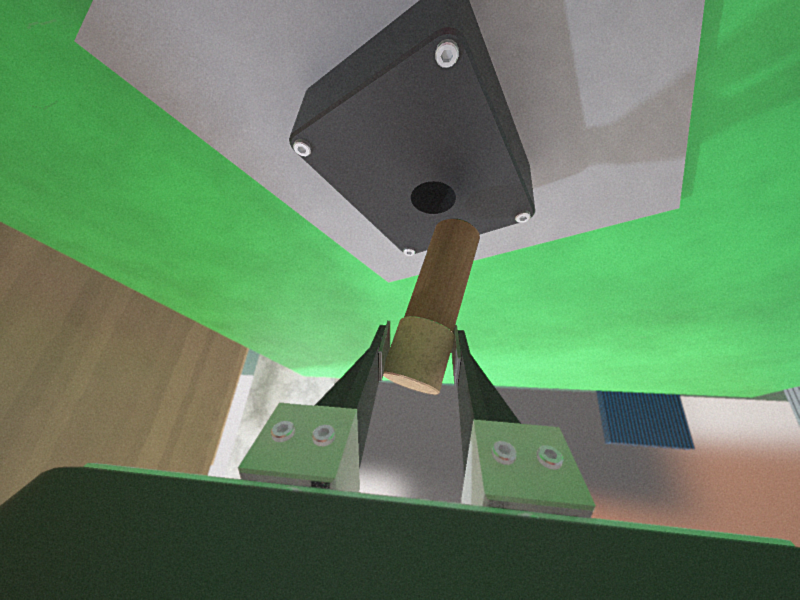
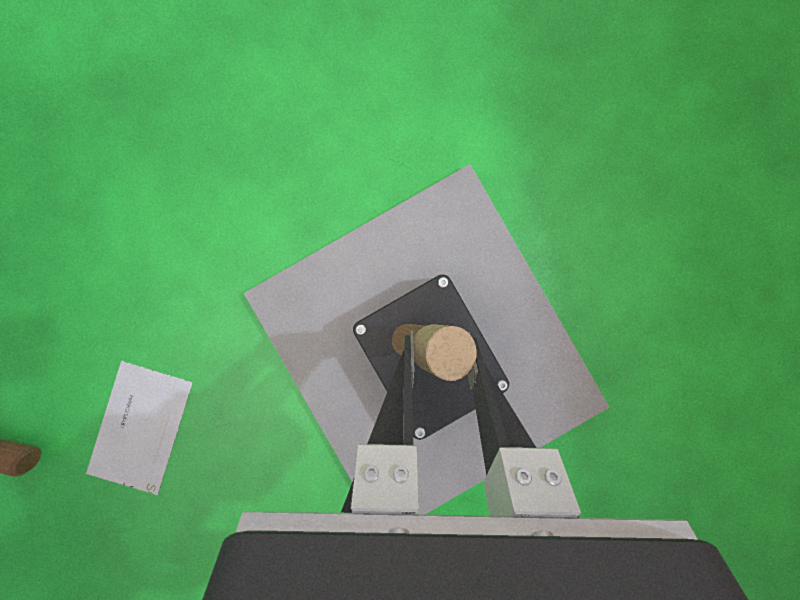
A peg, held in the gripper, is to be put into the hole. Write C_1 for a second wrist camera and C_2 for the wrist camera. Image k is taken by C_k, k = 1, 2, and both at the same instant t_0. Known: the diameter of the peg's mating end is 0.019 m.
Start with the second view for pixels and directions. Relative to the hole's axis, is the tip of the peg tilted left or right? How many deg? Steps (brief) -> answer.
Tip at (406, 339)
50 mm back along its center line: (437, 348)
If it were straight, that would be at (410, 354)
The difference has a component of 27.2 px right
At about 2.31 px/mm, that's 27.2 / 2.31 = 11.8 mm
Its tail end leans asin(11.8 / 50) = 14° that way, so its tip points left
So: 14° left

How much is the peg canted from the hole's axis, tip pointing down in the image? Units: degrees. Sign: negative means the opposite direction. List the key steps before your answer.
Tip at (406, 339)
50 mm back along its center line: (437, 348)
If it were straight, that would be at (410, 354)
The difference has a component of 4.5 px up in the image
At about 2.31 px/mm, that's 4.5 / 2.31 = 1.9 mm
Its tail end leans asin(1.9 / 50) = 2° that way, so its tip points down in the image
So: 2

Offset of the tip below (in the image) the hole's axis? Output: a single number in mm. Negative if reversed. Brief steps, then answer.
Tip at (406, 339), hole at (424, 344)
Gap along the axis ≈ 13.2 mm
Pushed straight in, it lands at (406, 337)
Its miss has a component of 6.8 px up in the image
Scale that way ≈ 1.59 px/mm
Offset = 6.8 / 1.59 = 4.3 mm
So: -4.3
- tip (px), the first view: (458, 230)
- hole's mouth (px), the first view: (433, 198)
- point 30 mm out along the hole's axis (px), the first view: (429, 257)
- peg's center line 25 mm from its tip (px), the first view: (442, 281)
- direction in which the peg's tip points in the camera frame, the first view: [0.32, -0.88, 0.36]
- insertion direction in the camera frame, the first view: [0.09, -0.90, 0.44]
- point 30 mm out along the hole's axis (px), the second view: (428, 351)
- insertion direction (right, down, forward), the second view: [-0.01, 0.00, 1.00]
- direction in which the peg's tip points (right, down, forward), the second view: [-0.24, 0.04, 0.97]
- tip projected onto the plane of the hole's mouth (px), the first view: (458, 206)

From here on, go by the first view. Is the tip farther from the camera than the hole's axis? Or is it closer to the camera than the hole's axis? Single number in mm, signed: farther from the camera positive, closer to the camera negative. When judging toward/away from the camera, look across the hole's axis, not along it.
4.6

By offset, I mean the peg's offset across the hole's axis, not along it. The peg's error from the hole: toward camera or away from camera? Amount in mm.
Away from camera, 4.6 mm.

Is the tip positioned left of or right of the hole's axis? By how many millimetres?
11.1 mm right

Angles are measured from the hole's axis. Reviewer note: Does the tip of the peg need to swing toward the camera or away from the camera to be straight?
The tip needs to swing 2° away from the camera.

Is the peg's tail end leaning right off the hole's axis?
no
